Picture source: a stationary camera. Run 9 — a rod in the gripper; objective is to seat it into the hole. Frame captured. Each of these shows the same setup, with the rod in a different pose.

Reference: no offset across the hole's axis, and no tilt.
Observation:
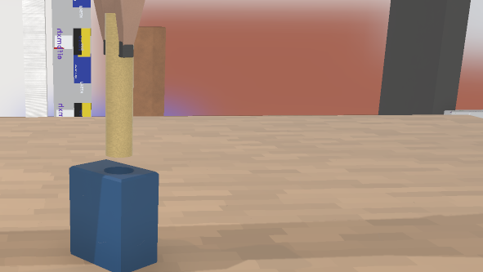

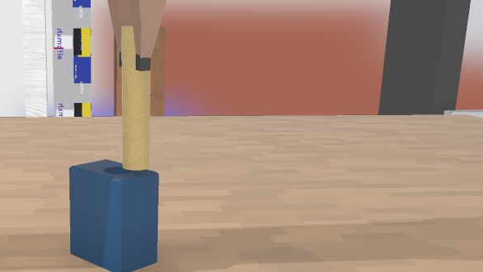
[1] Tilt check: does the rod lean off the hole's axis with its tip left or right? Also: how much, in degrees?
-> Right, 0.8 degrees
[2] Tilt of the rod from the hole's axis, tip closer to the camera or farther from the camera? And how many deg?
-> Closer, 0.2 degrees
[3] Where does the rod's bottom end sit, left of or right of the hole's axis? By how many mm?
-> Right, 11.4 mm

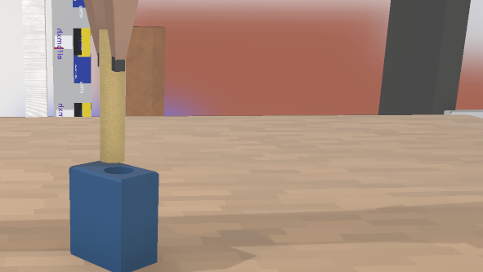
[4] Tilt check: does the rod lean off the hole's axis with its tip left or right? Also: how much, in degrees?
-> 0.0 degrees
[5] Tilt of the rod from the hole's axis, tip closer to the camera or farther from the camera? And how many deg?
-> 0.0 degrees
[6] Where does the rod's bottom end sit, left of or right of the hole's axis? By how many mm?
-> Left, 4.5 mm

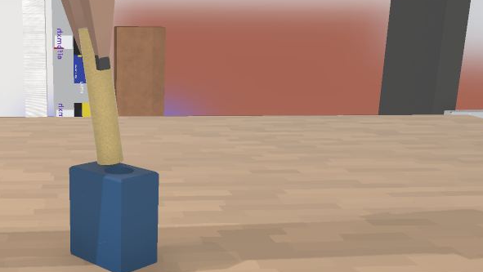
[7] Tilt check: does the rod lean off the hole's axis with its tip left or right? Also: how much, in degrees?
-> Right, 7.5 degrees
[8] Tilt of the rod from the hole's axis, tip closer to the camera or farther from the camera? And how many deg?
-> Farther, 2.5 degrees
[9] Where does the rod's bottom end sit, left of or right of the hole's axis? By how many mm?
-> Left, 5.7 mm

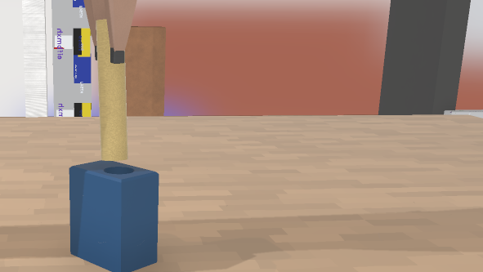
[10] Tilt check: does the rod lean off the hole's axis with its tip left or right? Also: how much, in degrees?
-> Right, 2.1 degrees
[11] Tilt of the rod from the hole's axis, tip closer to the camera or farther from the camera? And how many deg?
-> Closer, 6.1 degrees
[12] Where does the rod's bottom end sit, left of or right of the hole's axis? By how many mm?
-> Left, 2.9 mm

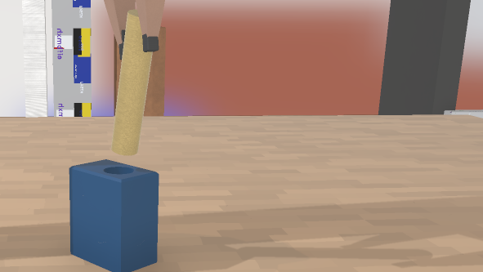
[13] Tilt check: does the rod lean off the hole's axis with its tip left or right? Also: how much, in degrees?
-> Left, 6.4 degrees
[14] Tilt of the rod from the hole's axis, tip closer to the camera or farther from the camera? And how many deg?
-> Farther, 14.6 degrees
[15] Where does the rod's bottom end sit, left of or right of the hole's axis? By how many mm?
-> Right, 3.7 mm

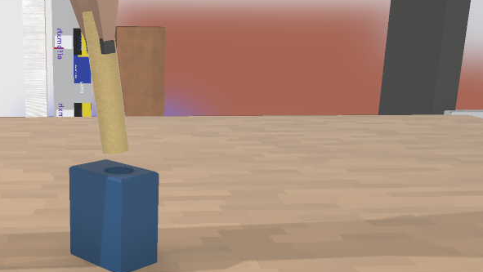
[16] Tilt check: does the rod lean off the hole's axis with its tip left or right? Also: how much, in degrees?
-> Right, 7.6 degrees
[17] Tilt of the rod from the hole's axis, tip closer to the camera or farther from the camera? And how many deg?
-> Farther, 0.7 degrees
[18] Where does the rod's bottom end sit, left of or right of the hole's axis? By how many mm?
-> Left, 2.3 mm
